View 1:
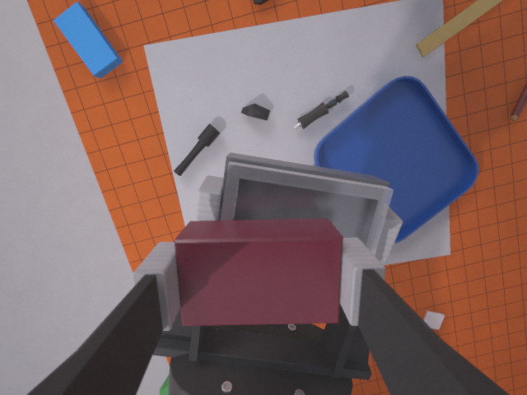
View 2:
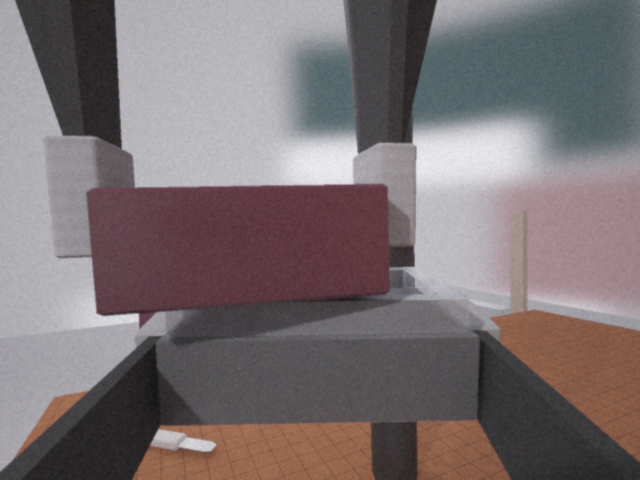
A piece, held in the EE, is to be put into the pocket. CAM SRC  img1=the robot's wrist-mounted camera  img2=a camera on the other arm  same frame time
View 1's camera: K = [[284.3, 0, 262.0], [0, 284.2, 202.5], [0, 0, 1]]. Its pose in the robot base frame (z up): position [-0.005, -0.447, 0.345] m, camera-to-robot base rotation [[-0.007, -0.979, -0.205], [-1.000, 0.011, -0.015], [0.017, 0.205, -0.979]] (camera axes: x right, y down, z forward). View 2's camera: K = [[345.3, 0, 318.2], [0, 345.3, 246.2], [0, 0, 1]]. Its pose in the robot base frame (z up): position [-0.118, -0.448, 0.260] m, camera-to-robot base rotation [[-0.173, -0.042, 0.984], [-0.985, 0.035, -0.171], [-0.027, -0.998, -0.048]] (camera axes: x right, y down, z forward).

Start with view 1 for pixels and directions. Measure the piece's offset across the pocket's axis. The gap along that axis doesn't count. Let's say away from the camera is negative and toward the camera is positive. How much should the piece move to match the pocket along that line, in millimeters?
+7.0 mm
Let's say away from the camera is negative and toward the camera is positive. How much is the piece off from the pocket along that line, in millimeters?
-7.0 mm
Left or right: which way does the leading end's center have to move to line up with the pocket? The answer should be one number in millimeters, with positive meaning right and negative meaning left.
16.8
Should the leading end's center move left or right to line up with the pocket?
right
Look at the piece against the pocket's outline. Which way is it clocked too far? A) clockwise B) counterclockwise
B
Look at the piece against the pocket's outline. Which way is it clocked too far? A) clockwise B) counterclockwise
B
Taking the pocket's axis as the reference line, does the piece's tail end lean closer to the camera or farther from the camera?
closer
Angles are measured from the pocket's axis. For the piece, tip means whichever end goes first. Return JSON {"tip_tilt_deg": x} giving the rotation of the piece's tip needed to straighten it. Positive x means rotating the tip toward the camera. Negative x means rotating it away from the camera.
{"tip_tilt_deg": 2}
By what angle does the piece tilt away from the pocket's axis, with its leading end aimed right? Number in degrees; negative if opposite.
0
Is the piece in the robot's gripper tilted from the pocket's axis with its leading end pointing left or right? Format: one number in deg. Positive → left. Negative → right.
0
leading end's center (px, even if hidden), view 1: (259, 256)
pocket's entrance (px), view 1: (301, 228)
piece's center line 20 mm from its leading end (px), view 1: (259, 283)
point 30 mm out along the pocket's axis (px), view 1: (319, 269)
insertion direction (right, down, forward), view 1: [-0.02, -0.26, 0.97]
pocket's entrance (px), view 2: (317, 281)
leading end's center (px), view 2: (254, 290)
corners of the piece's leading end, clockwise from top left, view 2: (103, 316), (152, 286), (346, 273), (385, 294)
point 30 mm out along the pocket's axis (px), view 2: (315, 156)
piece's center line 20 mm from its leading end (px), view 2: (249, 193)
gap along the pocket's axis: 1.0 mm
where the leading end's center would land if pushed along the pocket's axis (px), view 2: (254, 294)
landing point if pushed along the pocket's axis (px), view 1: (259, 255)
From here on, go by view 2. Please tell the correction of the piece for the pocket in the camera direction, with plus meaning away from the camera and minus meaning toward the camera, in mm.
+11.4 mm
